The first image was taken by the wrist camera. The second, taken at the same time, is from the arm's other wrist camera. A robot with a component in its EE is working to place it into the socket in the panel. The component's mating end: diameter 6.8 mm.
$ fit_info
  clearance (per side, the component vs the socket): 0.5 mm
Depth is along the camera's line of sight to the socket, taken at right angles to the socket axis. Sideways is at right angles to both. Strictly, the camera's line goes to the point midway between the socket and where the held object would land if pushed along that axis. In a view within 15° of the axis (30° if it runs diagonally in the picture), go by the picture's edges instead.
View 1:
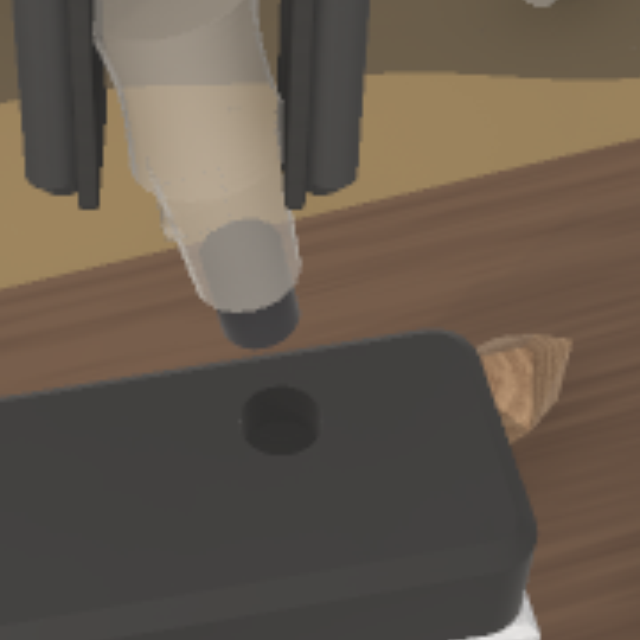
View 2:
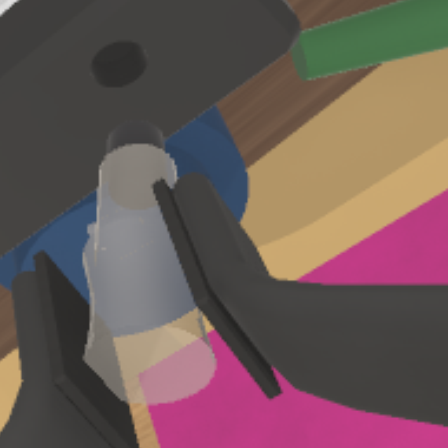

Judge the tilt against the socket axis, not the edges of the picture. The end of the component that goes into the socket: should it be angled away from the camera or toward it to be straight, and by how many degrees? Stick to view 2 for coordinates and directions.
Toward the camera, 4.9°

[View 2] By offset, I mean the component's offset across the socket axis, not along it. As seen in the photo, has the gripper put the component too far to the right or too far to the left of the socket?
It has put it too far to the left.

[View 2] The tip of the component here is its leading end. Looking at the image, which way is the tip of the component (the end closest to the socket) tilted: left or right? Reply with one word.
right
